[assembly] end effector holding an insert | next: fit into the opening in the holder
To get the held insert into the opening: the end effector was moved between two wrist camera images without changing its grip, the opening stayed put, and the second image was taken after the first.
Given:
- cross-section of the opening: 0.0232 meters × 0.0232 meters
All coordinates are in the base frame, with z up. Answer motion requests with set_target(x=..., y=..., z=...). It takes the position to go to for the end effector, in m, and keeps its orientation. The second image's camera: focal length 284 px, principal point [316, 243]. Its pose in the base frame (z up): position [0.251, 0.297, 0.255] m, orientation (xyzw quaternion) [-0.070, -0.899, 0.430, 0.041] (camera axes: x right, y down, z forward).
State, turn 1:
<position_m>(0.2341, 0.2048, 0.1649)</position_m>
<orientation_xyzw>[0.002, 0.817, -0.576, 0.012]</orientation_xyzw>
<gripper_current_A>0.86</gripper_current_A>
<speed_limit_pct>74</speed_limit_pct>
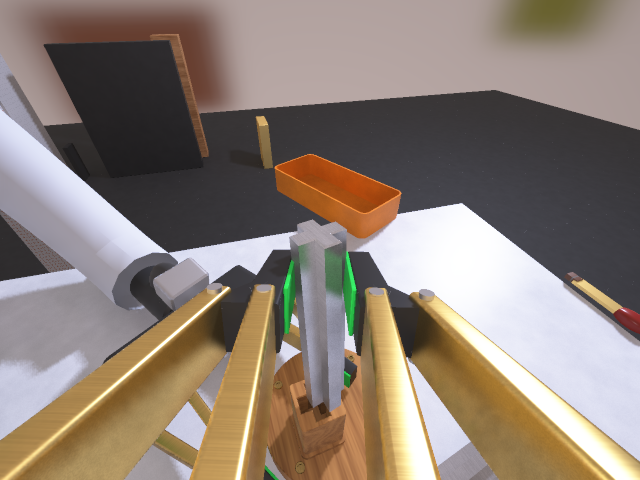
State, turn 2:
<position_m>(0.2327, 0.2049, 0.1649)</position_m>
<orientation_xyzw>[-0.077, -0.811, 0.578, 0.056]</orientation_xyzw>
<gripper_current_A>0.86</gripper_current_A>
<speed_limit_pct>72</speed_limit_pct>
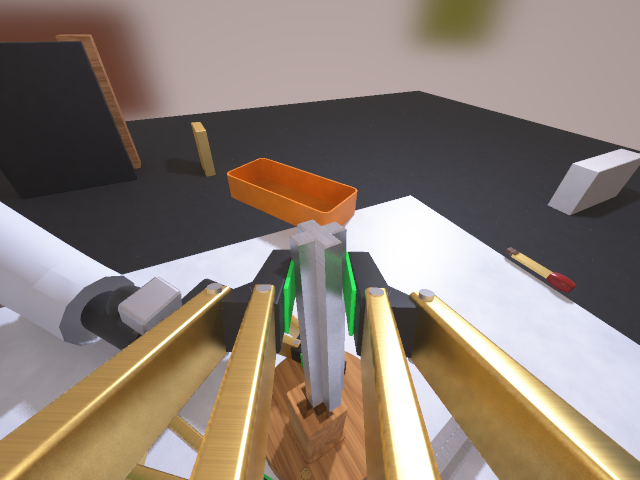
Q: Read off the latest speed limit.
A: 72%

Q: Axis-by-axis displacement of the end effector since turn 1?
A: (-0.0014, 0.0001, 0.0000)

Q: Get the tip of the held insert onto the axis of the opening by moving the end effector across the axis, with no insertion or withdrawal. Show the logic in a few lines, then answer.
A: Now at (0.2327, 0.2049, 0.1649)
Move by (0.0053, -0.0003, 0.0000)
x: 0.2327 + 0.0053 = 0.2380
y: 0.2049 - 0.0003 = 0.2046
z: 0.1649 + 0.0000 = 0.1649
Final answer: set_target(x=0.2380, y=0.2046, z=0.1649)
